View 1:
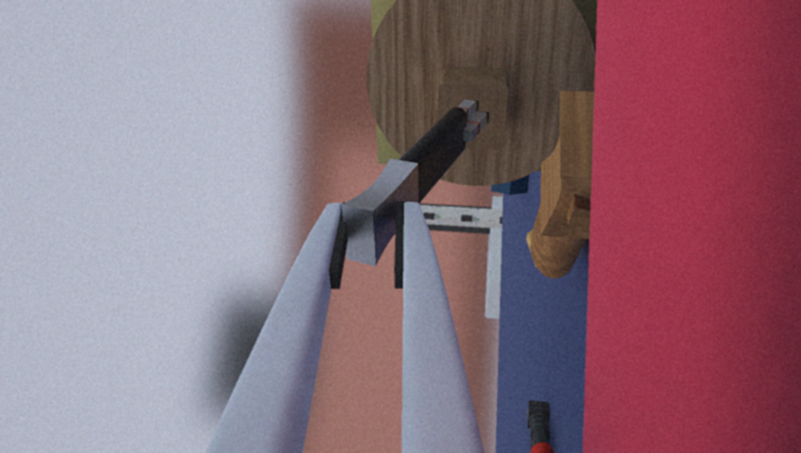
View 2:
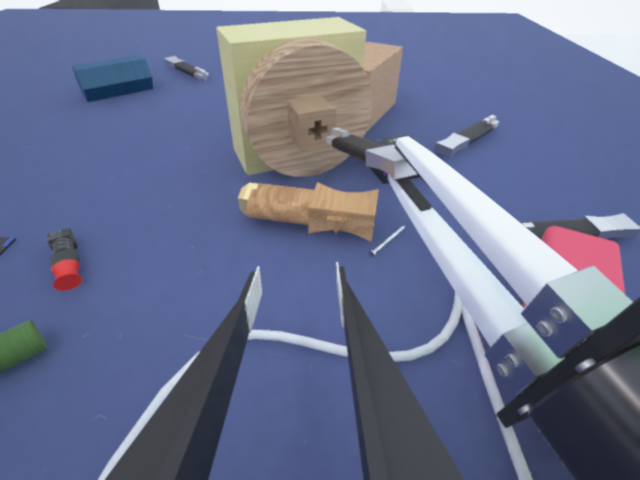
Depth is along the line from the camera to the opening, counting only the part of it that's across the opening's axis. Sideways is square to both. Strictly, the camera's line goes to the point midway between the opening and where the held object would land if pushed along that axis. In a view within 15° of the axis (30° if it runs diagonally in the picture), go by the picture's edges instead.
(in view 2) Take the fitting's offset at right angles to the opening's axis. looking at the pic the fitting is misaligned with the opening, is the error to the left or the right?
to the right

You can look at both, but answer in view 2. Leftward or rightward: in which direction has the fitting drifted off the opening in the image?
Rightward

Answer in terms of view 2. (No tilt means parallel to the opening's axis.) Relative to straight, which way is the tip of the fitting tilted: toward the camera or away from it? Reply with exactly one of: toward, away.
away

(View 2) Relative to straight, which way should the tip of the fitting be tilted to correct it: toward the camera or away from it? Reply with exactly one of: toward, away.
toward

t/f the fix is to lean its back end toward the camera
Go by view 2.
false

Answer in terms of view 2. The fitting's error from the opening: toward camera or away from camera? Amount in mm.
Away from camera, 4.1 mm.

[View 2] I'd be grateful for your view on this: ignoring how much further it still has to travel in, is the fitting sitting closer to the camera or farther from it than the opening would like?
farther
